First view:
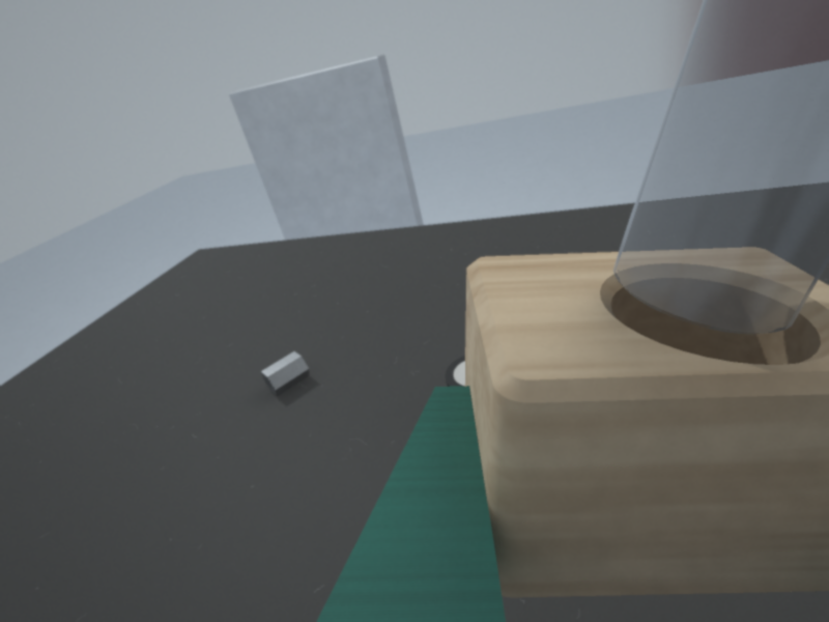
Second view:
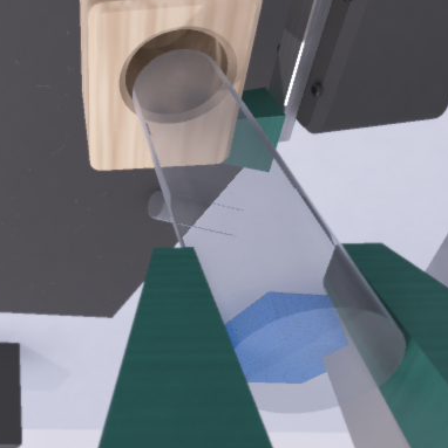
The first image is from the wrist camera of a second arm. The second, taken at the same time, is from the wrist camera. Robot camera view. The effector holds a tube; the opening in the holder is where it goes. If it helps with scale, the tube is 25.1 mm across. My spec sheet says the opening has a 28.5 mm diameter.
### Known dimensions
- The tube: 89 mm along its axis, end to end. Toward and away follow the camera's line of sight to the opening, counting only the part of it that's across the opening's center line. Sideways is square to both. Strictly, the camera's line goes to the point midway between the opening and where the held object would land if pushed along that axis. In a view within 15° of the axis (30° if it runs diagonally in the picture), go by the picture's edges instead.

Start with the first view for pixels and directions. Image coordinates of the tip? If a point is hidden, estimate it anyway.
(695, 294)

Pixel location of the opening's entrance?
(710, 304)

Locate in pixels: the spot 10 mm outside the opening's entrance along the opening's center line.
(728, 243)

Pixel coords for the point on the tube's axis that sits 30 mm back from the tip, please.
(790, 80)

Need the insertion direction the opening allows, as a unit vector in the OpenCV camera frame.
[0.04, 0.88, 0.48]

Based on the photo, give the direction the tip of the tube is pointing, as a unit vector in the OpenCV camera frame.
[-0.10, 0.86, 0.49]

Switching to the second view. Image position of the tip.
(176, 89)

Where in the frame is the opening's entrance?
(177, 78)

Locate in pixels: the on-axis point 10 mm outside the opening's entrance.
(184, 99)

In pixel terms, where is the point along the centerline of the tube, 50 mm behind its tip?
(230, 199)

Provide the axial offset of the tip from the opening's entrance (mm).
1.7 mm

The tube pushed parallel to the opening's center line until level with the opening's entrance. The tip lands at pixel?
(175, 86)

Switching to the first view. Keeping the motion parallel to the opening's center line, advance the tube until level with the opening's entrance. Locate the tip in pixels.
(692, 304)

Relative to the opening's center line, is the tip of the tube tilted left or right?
Left

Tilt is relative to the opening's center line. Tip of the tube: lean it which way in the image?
Right

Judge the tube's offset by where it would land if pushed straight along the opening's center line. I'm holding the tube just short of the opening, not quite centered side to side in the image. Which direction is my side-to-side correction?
Rightward.

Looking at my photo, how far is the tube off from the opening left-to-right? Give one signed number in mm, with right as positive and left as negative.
-2.3 mm

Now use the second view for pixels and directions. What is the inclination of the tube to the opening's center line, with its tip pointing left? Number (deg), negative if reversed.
+4

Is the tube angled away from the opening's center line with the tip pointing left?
Yes
